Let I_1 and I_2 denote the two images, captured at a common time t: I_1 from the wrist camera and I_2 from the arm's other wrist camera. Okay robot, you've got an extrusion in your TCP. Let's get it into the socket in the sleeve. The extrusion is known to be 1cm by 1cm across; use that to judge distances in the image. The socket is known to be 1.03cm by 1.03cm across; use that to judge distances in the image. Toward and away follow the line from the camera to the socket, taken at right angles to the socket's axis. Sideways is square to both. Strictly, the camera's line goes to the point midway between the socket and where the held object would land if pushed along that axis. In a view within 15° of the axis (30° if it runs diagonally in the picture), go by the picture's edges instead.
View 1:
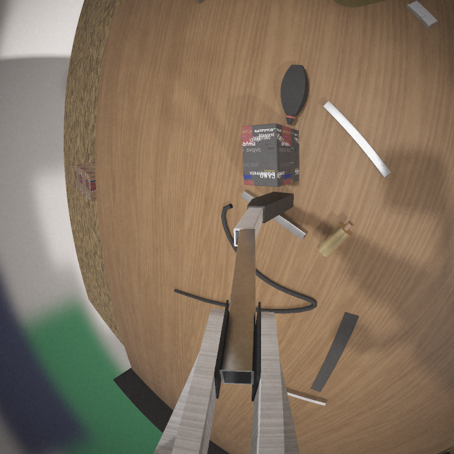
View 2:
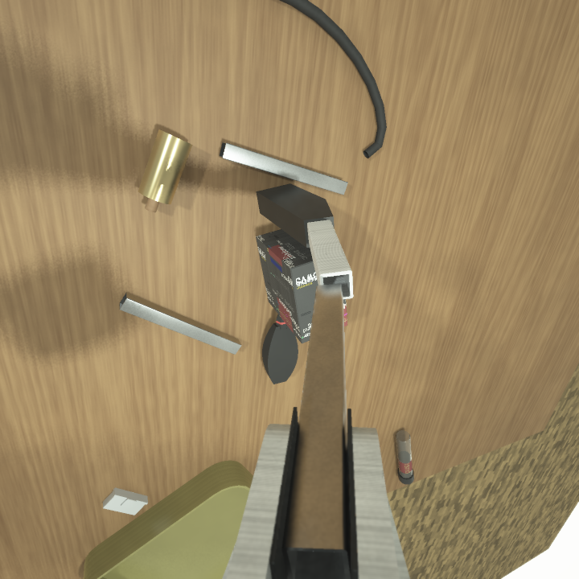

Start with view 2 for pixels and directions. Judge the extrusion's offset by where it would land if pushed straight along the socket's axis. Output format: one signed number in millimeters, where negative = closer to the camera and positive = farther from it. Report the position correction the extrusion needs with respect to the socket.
-1.9
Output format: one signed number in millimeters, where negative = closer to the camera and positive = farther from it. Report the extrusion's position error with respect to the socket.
1.9
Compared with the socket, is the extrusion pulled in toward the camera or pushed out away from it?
Pushed out
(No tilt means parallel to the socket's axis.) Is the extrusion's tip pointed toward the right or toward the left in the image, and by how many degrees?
Toward the right, 8°
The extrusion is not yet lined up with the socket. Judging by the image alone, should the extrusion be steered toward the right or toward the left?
Toward the right
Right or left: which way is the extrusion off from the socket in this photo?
It's off to the left.
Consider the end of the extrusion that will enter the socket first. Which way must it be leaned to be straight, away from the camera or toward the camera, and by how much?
Toward the camera, 7°
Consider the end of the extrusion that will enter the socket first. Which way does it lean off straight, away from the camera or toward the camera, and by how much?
Away from the camera, 7°
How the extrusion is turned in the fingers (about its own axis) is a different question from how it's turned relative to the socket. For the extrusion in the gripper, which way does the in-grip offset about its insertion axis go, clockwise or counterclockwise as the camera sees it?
counterclockwise
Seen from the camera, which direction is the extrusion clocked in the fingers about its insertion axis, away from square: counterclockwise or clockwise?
counterclockwise
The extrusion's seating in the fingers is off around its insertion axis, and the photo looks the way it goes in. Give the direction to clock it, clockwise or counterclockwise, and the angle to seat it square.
clockwise, 4°
